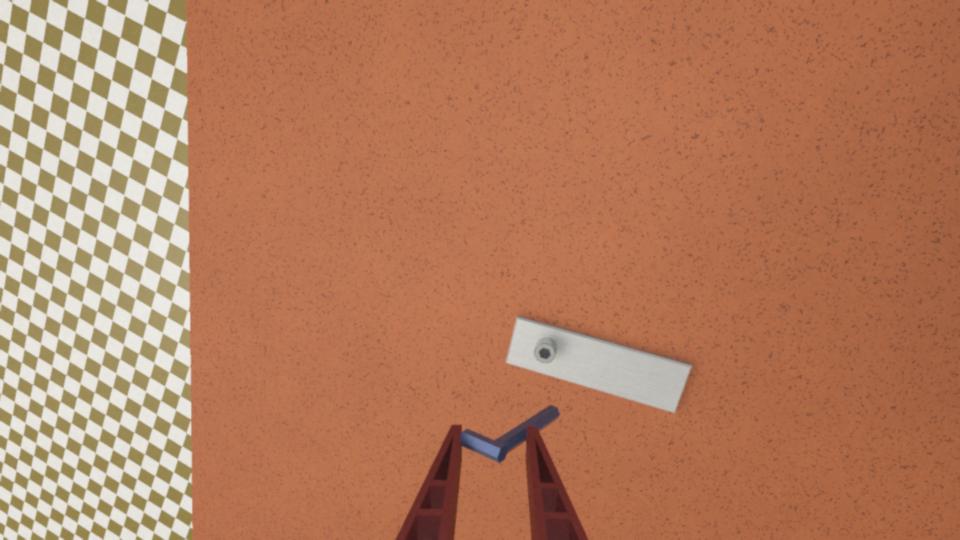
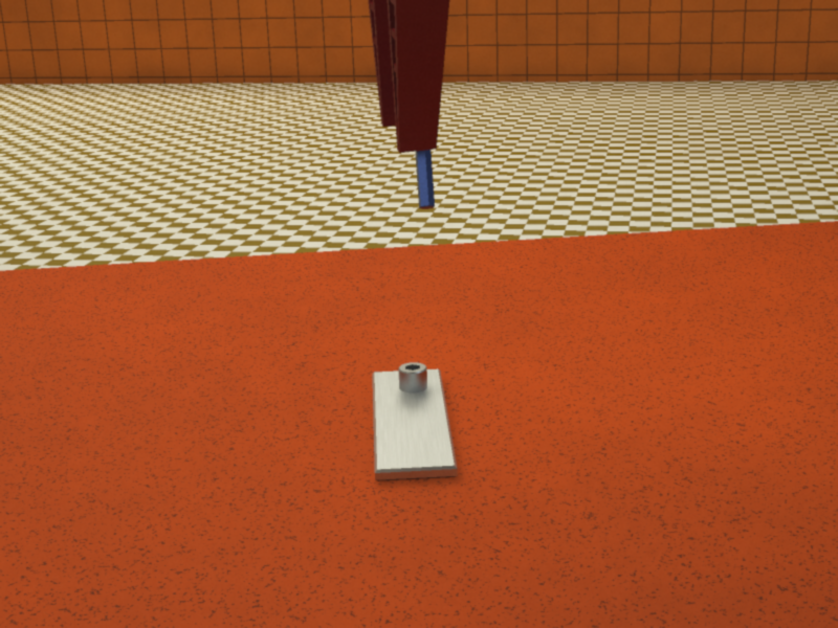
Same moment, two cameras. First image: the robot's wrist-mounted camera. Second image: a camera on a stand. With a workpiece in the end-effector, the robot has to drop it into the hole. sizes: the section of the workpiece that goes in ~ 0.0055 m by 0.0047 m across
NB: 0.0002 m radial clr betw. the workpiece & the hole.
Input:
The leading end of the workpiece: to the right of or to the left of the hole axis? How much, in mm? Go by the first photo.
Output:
Right, 9 mm
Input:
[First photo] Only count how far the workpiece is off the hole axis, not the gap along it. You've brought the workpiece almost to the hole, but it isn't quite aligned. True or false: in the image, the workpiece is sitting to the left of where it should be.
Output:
False
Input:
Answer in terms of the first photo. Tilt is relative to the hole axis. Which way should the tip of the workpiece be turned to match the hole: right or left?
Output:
Left
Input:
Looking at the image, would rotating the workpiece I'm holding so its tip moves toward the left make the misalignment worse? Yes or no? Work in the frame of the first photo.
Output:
No
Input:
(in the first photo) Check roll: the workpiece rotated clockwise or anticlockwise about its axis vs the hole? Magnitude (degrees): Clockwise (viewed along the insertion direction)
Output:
Anticlockwise, 11°
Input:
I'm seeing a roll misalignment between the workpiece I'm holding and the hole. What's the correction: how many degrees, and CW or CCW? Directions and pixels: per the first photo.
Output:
11° CW
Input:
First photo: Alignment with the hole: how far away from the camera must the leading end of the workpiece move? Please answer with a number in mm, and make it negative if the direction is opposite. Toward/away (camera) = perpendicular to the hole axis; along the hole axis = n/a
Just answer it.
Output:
6
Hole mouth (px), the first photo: (544, 353)
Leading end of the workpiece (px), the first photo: (553, 411)
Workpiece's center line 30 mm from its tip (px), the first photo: (503, 445)
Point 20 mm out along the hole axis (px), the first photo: (539, 372)
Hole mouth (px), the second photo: (412, 367)
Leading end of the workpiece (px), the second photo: (427, 208)
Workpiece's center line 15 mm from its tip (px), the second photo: (423, 163)
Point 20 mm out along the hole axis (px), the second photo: (410, 313)
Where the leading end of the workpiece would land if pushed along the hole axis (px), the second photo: (432, 375)
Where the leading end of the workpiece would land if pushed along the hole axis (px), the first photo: (567, 346)
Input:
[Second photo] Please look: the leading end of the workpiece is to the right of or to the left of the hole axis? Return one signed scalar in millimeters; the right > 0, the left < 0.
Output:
7
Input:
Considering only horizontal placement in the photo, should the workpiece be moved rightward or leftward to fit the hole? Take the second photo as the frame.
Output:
It should be moved leftward.
